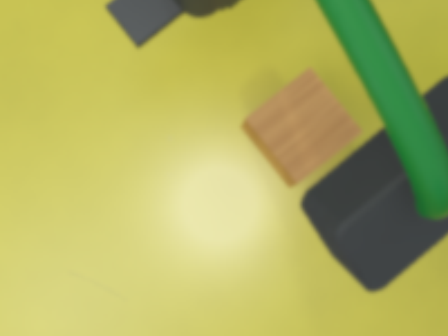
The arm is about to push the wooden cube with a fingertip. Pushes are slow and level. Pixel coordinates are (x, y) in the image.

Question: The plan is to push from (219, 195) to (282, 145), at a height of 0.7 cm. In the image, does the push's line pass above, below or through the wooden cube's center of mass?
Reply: Through it

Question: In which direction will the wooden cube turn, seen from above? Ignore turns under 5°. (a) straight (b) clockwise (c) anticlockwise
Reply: a
